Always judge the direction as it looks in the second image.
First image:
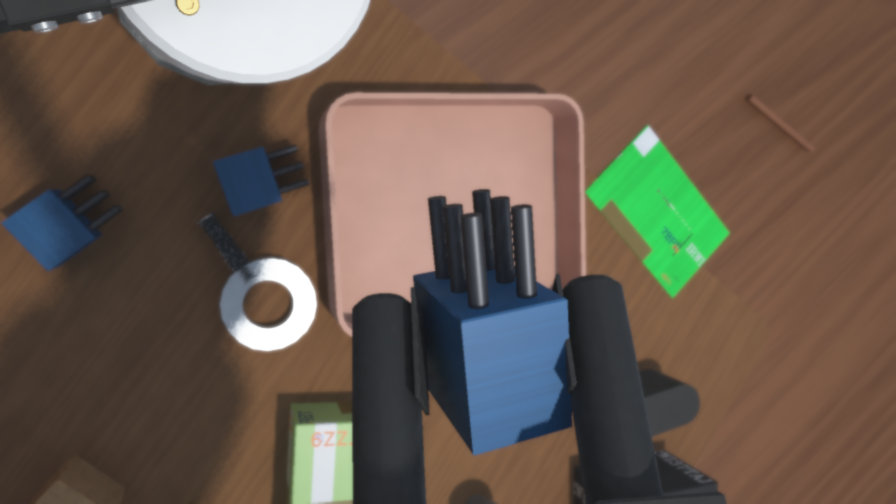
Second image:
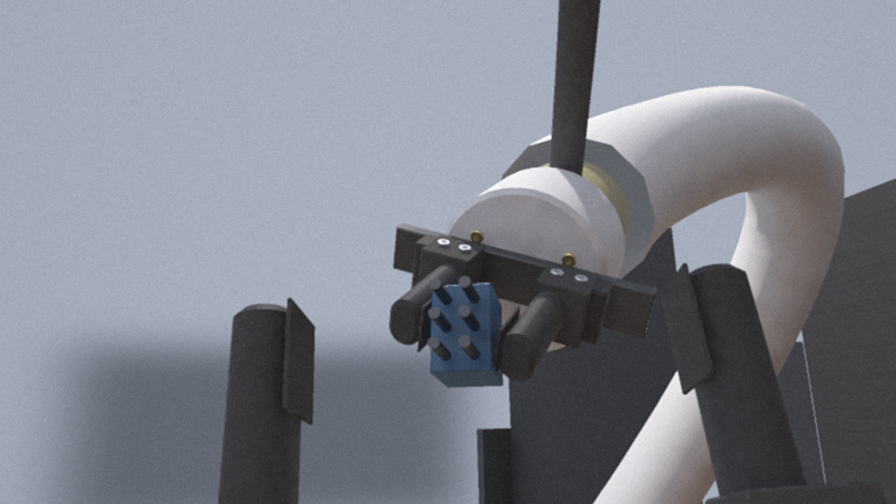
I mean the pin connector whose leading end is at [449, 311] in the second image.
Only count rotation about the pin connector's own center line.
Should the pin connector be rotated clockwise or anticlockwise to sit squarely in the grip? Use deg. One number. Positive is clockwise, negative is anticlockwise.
20
